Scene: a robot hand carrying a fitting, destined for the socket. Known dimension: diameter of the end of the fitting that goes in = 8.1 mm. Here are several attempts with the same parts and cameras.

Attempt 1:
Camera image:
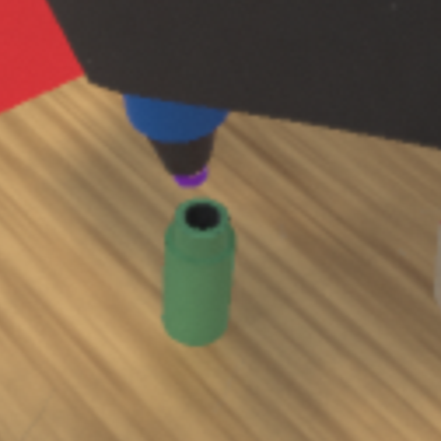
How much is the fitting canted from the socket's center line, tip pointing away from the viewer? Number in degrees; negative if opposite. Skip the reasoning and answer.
6.8

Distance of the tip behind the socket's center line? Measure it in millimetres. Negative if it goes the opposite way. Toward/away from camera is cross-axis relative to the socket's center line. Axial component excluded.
2.5

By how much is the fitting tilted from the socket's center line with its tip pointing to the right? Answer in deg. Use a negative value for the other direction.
7.9
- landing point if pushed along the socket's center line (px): (188, 207)

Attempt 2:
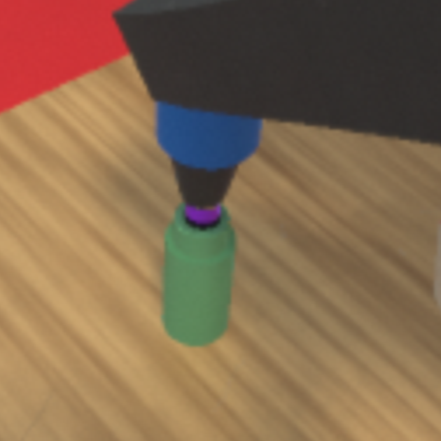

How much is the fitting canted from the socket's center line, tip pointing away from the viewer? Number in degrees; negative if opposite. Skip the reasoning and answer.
0.0

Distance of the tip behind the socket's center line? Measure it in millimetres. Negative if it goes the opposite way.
0.0

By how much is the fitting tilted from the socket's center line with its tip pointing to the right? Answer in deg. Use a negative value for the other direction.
0.0
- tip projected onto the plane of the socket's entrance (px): (202, 216)

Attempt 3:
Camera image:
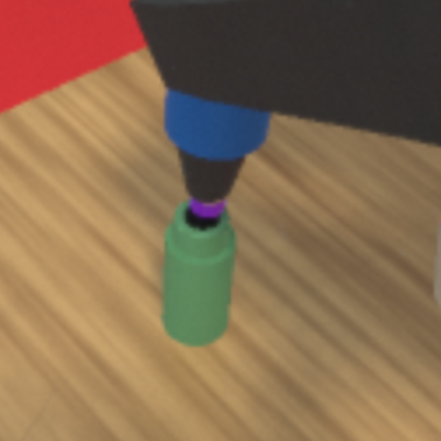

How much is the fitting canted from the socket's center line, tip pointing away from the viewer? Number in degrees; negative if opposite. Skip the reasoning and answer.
-2.1

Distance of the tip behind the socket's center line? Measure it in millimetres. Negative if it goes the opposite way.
0.9

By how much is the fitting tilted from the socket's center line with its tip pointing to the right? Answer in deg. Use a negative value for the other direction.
-1.5
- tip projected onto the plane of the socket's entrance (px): (206, 213)

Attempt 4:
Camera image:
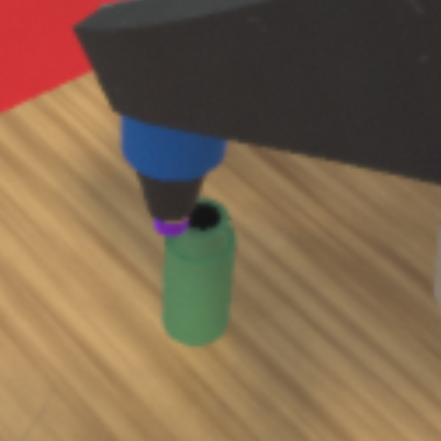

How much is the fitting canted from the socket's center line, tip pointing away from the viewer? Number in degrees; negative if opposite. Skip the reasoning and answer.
-1.6

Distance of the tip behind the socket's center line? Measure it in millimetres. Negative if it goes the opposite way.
-3.5

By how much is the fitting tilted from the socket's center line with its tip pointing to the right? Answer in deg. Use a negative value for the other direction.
0.3
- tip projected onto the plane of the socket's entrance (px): (170, 225)

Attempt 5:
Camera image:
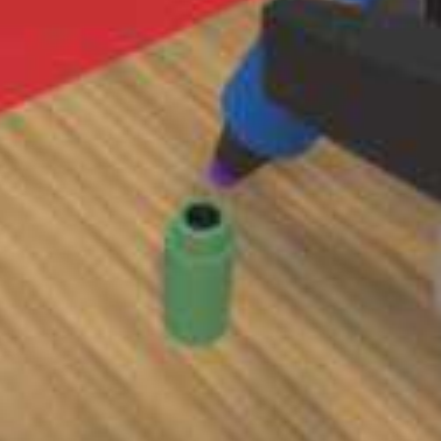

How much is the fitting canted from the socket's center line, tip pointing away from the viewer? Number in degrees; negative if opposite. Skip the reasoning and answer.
10.1

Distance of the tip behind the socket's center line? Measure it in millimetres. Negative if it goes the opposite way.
5.9

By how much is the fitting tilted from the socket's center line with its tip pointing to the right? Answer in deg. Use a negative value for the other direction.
-20.6
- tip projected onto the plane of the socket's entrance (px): (222, 199)

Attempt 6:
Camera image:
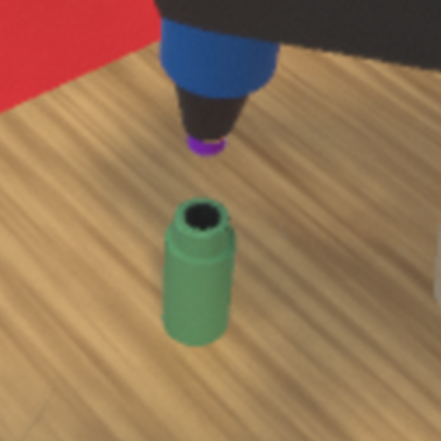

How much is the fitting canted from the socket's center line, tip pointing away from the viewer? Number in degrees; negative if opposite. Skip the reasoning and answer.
4.3

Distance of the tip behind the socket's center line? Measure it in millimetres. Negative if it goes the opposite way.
-6.5

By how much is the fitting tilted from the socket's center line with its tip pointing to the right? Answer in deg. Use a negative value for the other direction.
-2.8
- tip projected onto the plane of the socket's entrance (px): (199, 236)
